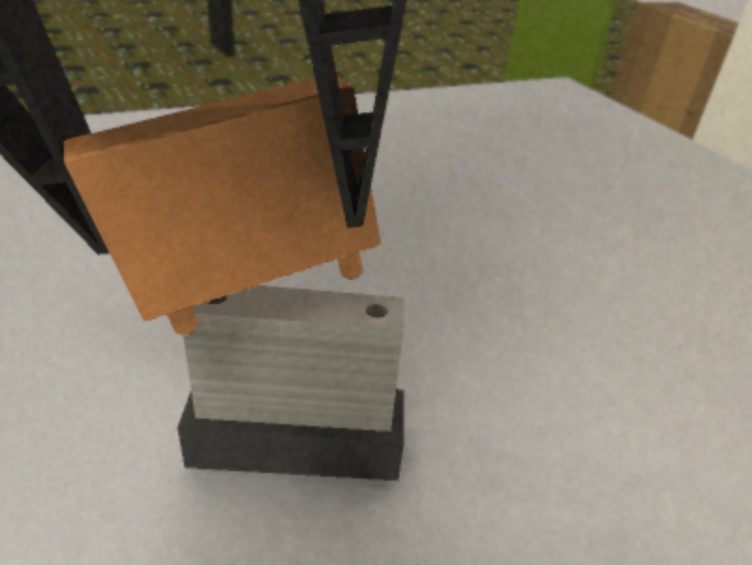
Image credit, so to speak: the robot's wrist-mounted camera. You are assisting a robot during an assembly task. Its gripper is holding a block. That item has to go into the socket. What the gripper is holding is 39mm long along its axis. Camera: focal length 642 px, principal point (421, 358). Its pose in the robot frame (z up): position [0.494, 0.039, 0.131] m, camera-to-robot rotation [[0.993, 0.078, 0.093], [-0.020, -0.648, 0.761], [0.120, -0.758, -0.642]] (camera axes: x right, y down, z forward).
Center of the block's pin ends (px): (272, 301)
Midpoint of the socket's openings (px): (296, 304)
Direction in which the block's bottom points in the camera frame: [0.11, 0.75, 0.66]
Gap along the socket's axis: 6 mm
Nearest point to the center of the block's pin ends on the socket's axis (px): (296, 283)
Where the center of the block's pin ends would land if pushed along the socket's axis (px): (273, 322)

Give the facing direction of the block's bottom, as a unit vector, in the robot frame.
[0.23, 0.01, -0.97]

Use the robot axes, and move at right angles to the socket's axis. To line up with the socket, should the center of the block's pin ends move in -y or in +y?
+y

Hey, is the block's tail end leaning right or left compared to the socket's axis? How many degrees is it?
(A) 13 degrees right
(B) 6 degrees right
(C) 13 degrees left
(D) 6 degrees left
C

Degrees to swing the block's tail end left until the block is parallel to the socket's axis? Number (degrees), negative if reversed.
-13

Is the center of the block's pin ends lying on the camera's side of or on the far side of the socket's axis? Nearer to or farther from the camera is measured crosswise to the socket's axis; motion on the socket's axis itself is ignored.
Camera's side

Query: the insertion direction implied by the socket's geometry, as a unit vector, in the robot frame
[0.00, 0.00, -1.00]

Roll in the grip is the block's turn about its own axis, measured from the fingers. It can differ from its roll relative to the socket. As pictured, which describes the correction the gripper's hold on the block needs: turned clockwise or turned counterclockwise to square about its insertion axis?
It needs to be turned clockwise.

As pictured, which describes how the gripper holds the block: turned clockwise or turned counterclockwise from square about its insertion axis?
It's held turned counterclockwise from square.

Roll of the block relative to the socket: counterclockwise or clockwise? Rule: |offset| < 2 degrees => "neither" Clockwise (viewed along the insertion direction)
Counterclockwise

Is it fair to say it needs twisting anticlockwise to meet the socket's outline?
No
